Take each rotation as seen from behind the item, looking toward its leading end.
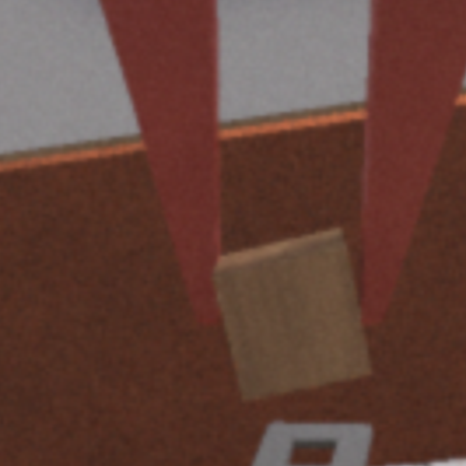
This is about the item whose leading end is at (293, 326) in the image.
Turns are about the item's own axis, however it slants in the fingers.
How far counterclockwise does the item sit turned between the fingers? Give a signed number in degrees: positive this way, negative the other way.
-13.3
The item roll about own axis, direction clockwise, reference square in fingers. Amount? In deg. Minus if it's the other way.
+13.3
